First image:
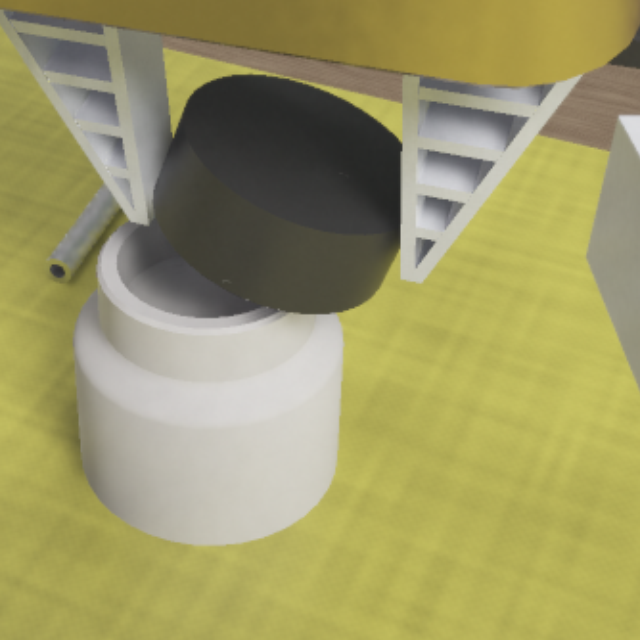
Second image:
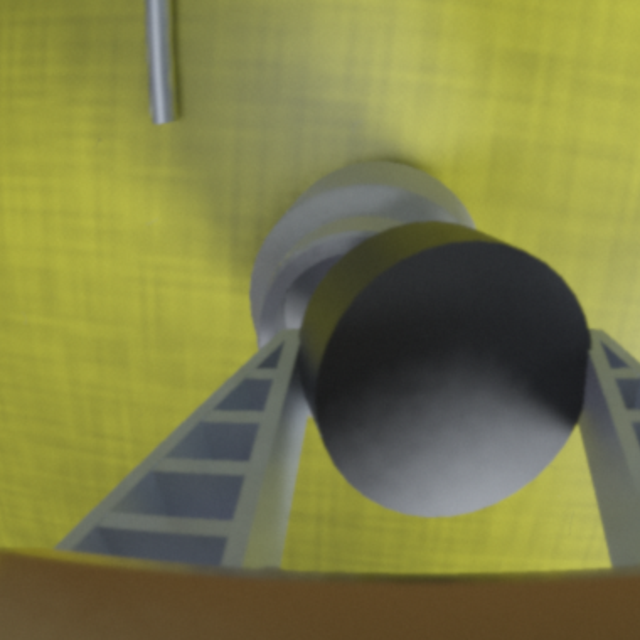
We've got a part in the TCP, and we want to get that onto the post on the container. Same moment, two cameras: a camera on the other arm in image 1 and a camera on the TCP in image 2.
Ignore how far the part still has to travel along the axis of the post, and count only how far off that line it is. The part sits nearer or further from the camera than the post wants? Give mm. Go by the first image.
Nearer, 1.9 mm.
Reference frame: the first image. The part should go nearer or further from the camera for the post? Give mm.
Further, 1.9 mm.
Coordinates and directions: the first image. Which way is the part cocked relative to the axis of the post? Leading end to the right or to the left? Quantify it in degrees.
18° left
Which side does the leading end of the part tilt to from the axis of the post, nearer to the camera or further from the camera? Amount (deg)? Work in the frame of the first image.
2° further
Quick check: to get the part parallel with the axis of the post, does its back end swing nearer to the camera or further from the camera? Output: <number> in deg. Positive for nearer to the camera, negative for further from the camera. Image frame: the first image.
-2
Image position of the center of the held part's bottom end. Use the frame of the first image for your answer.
(269, 228)
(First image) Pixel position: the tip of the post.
(206, 260)
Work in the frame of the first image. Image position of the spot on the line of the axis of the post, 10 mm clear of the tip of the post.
(206, 219)
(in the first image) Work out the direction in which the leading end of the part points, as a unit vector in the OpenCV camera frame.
[-0.28, 0.79, 0.55]
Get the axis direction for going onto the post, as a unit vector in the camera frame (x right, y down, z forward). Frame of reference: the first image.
[0.04, 0.85, 0.52]
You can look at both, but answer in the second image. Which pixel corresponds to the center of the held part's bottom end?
(425, 348)
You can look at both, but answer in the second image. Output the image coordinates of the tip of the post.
(363, 339)
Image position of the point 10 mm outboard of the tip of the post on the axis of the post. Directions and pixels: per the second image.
(359, 360)
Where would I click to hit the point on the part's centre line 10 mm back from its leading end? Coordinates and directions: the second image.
(443, 367)
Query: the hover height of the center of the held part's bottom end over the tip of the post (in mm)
9.4
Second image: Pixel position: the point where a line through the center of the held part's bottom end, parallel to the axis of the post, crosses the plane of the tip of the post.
(425, 329)
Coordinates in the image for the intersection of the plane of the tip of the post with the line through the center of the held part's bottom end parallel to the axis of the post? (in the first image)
(268, 266)
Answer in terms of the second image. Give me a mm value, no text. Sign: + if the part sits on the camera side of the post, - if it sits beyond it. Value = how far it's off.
3.4
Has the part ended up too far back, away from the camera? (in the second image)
No
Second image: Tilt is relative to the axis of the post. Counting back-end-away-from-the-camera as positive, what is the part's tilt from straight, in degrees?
-6 degrees
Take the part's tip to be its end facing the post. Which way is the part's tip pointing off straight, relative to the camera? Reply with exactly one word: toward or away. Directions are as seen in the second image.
away
